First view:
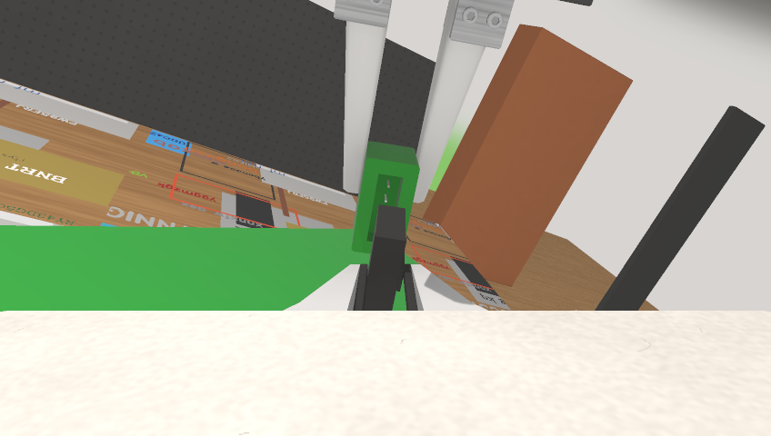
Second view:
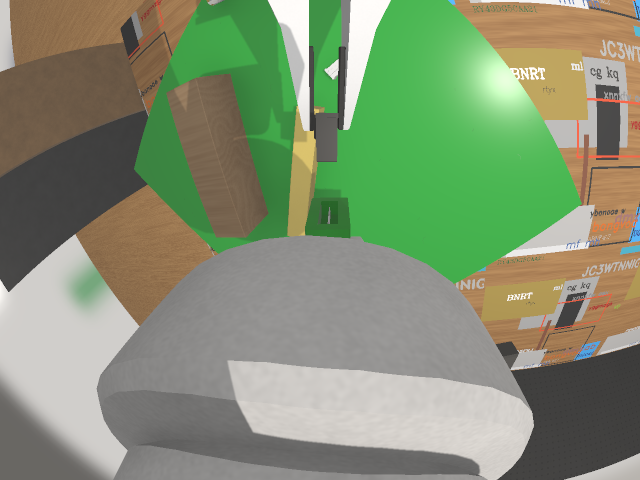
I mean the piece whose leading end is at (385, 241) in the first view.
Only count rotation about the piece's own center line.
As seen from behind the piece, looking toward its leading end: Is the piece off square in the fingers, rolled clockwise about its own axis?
yes
